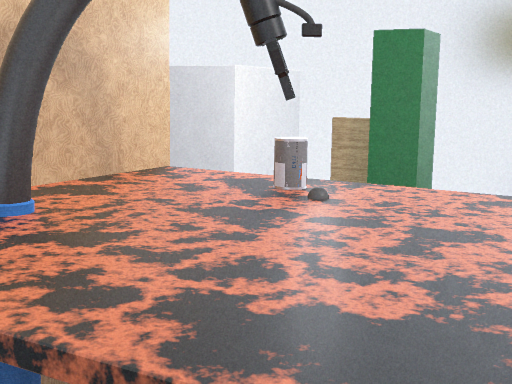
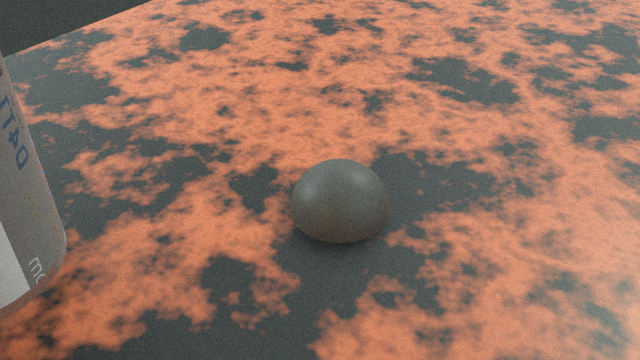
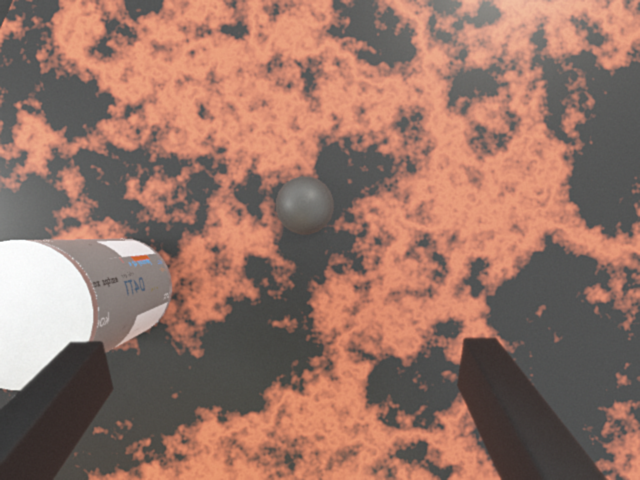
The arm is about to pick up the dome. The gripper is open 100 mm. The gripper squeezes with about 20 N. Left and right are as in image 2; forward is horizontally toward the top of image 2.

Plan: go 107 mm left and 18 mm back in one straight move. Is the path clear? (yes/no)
yes
